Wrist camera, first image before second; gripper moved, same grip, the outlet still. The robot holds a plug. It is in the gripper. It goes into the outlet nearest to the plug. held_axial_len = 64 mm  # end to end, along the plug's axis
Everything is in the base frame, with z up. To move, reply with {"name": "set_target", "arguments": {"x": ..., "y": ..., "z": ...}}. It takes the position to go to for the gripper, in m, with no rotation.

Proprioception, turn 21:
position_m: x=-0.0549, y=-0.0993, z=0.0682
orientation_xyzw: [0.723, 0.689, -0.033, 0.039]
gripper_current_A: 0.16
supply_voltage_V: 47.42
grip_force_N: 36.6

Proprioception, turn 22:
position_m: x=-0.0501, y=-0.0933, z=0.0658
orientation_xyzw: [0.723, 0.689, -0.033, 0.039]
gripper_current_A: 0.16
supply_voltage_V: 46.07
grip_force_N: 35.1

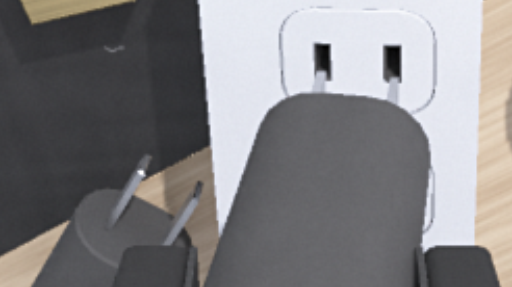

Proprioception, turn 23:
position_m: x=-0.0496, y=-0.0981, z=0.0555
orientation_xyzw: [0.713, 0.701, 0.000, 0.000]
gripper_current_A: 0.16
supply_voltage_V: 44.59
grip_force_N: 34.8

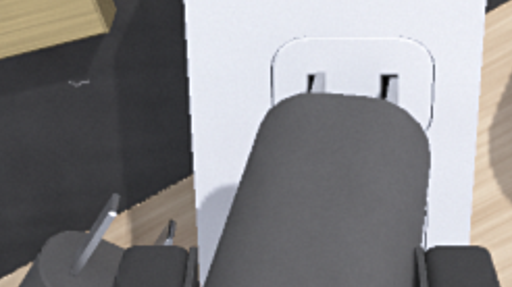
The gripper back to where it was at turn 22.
{"name": "set_target", "arguments": {"x": -0.0501, "y": -0.0933, "z": 0.0658}}
